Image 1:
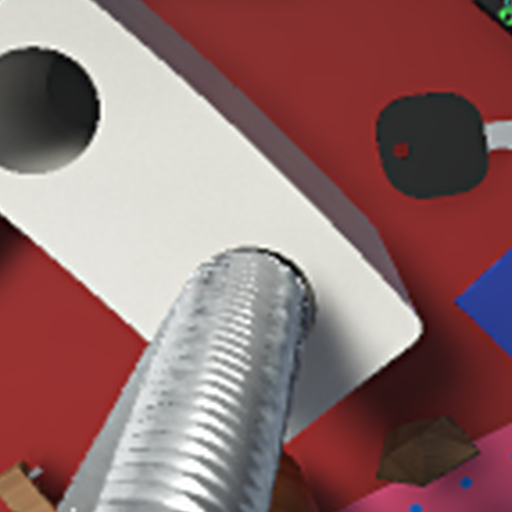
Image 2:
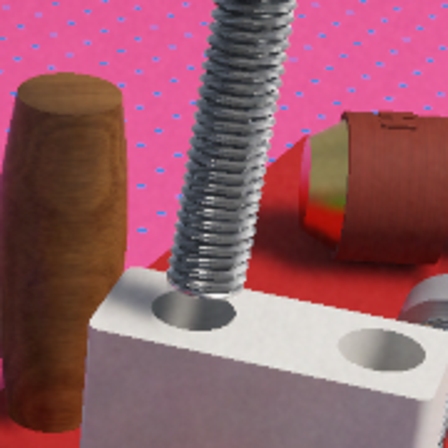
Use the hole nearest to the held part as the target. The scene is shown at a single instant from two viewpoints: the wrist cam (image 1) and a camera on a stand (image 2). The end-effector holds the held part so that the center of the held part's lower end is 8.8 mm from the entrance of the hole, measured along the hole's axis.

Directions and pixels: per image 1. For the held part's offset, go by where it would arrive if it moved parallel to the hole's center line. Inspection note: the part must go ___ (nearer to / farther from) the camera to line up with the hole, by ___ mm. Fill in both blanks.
Farther from, 2.9 mm

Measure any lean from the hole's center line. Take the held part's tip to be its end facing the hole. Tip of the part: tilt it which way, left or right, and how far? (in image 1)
6° to the left

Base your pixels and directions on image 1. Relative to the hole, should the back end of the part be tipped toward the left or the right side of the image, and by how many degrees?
Toward the right side, 6 degrees

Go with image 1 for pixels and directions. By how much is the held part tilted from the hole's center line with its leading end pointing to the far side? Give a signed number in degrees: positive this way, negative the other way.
-3
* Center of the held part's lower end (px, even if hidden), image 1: (246, 307)
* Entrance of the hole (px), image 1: (250, 308)
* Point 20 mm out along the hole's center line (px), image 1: (248, 348)
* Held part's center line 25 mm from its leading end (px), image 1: (222, 367)
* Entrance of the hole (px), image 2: (193, 310)
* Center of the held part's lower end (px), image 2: (204, 284)
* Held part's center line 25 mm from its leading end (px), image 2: (221, 191)
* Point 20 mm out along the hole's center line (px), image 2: (200, 239)
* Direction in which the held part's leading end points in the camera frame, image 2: [-0.10, 0.88, 0.46]
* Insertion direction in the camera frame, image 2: [-0.02, 0.85, 0.52]
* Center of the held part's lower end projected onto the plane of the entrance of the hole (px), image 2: (201, 315)
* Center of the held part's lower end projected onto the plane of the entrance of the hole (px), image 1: (247, 291)

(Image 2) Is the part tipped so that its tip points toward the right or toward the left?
Its tip points toward the left.
